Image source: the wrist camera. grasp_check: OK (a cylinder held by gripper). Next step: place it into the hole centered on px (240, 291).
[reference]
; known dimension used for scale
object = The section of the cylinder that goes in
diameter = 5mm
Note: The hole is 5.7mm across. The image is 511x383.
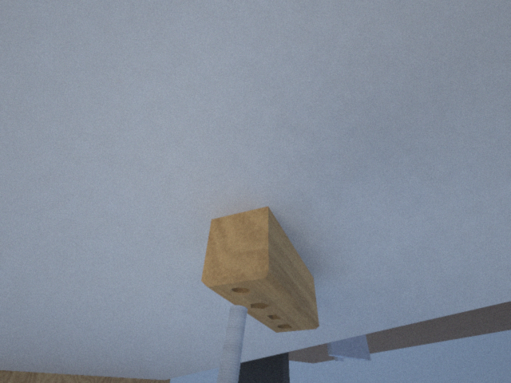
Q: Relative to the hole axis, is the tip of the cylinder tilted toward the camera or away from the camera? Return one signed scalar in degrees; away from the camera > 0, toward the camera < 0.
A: 2.0

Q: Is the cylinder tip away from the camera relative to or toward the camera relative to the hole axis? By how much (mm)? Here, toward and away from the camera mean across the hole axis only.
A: Toward, 6 mm
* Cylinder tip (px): (238, 308)
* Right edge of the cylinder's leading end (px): (247, 309)
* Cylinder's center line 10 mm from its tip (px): (232, 349)
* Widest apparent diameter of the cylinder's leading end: 18 px
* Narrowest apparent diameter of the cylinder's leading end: 6 px
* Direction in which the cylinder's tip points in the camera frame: [0.09, -0.72, 0.68]
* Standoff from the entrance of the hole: 7 mm
